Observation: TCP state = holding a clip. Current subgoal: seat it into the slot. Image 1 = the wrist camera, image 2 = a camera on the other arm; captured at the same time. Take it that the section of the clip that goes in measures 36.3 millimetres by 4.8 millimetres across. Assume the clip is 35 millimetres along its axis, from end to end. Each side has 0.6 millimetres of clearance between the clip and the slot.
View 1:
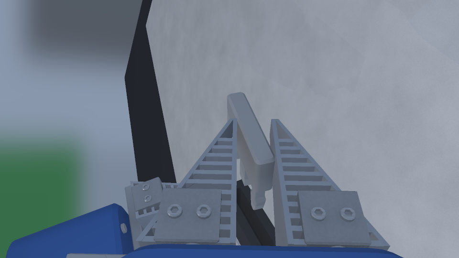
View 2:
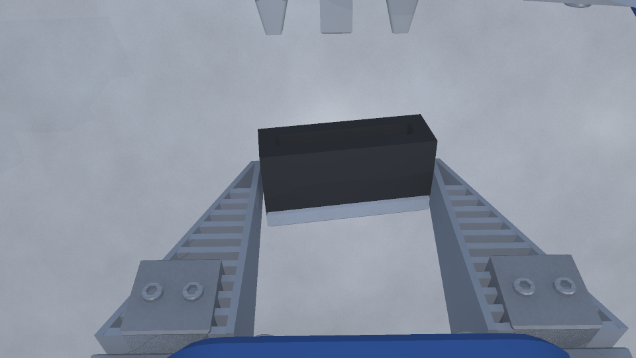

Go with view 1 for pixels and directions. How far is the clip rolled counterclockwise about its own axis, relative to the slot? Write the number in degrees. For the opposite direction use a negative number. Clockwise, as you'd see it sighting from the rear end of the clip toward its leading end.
-10
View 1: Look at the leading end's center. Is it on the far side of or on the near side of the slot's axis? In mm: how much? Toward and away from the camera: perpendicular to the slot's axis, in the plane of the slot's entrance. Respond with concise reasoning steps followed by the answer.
View 1: leading end at (247, 179), slot at (251, 216)
View 2: leading end at (336, 30), slot at (344, 134)
Let g be the gap along the axis, d the offset away from view 1's camera, and s the offset to the right in view 1
s ≈ -2.8 mm
In view 1 it looks 16.2 mm out along the axis: 0.53 g + 0.85 d + 0.01 s = 16.2
In view 2 it looks 24.0 mm out along the axis: 0.86 g + 0.17 d + 0.47 s = 24.0
Solving: g = 29.3 mm, d = 0.8 mm
Answer: 0.8 mm to the far side
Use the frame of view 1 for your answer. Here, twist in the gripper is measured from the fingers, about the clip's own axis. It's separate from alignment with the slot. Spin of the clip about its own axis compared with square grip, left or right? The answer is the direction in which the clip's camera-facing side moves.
right
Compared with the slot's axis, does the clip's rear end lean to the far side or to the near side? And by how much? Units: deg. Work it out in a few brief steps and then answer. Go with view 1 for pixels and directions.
Leading end at (247, 179)
30 mm back along its center line: (248, 132)
If it were straight, that would be at (248, 132)
The difference has a component of 0.3 px to the near side
At about 1.78 px/mm, that's 0.3 / 1.78 = 0.2 mm
Its rear end leans asin(0.2 / 30) = 0° that way
Answer: 0°
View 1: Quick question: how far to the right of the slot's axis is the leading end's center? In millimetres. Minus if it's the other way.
-2.8
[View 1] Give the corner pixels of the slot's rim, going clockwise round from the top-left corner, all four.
(230, 191), (240, 187), (275, 244), (264, 250)
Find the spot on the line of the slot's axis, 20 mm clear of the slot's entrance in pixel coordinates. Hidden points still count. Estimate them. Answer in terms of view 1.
(252, 193)
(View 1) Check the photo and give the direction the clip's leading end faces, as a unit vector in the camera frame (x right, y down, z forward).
[0.01, 0.71, 0.70]
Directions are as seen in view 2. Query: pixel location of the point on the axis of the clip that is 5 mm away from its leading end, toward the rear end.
(336, 9)
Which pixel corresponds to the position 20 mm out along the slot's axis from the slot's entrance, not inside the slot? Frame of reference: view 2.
(344, 64)
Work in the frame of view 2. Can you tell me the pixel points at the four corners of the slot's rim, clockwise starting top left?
(274, 135), (409, 123), (415, 133), (276, 147)
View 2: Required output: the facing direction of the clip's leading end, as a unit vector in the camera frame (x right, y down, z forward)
[0.03, 0.82, 0.58]
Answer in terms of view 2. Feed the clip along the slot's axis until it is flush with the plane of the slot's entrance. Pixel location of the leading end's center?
(337, 139)
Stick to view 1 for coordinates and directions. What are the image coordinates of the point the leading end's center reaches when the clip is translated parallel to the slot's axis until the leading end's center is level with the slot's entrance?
(245, 214)
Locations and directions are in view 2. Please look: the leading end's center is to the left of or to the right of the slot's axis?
left
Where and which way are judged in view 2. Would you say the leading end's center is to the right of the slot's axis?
no
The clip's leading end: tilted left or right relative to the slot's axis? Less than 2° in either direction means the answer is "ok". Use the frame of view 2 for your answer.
ok
